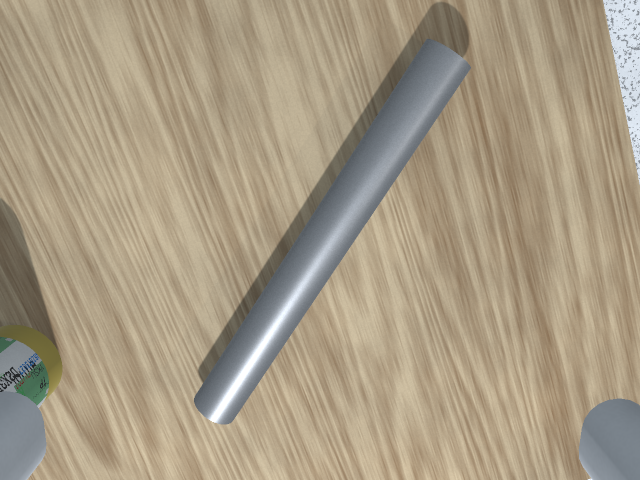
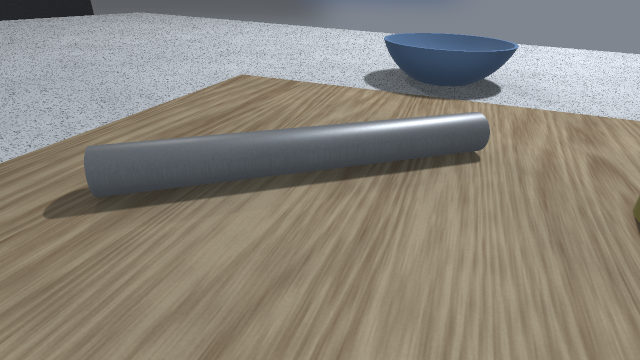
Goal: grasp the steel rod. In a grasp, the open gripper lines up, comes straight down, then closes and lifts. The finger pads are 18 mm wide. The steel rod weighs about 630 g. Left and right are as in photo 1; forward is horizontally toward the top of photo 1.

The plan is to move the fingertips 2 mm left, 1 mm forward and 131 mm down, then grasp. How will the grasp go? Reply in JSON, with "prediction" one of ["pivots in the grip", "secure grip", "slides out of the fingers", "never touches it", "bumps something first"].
{"prediction": "never touches it"}

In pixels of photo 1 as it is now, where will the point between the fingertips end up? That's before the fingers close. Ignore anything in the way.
(311, 257)
